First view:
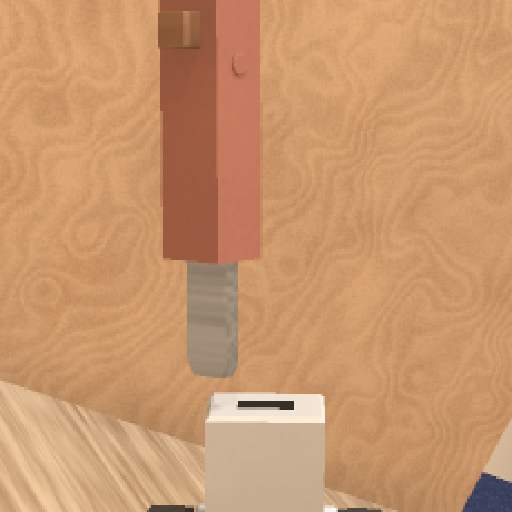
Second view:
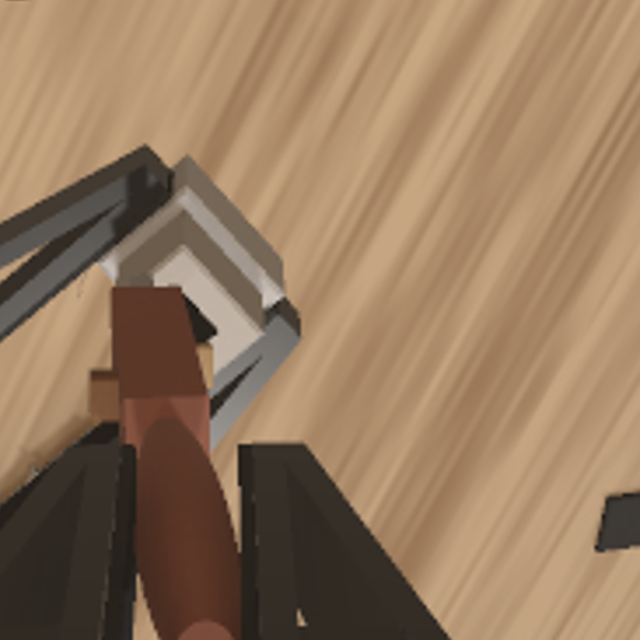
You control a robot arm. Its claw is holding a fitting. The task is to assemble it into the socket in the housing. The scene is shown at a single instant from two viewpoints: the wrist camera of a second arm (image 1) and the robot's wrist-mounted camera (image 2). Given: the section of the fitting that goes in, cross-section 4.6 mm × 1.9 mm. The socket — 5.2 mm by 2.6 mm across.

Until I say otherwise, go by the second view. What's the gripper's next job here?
Swing the fitting's tail end 4° left and 5° farther from the camera, pivoting on its tip. Twist it 40° counterclockwise, as seen from its tail end. Shift the fitting 4 mm right and 3 mm farther from the camera. Then slide it straight in.

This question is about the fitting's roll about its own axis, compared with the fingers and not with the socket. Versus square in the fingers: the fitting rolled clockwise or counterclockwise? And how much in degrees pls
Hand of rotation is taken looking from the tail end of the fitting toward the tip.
0°

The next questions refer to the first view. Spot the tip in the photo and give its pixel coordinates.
(213, 375)

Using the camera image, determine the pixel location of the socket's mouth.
(266, 404)

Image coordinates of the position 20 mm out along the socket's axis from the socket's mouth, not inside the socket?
(267, 189)

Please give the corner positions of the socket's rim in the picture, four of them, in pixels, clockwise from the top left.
(238, 400), (294, 401), (294, 409), (237, 408)

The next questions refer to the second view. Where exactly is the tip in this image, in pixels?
(141, 298)

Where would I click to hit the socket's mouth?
(188, 319)

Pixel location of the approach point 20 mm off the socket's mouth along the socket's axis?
(186, 398)

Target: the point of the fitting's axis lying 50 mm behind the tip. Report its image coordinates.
(171, 468)

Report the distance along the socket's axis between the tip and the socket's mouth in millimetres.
3 mm

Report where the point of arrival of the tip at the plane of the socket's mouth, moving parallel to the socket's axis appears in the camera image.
(142, 287)

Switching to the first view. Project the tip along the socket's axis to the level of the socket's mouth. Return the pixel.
(213, 407)

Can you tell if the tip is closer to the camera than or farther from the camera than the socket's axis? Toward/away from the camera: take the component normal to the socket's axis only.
closer

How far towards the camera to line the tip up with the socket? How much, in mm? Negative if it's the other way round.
-1
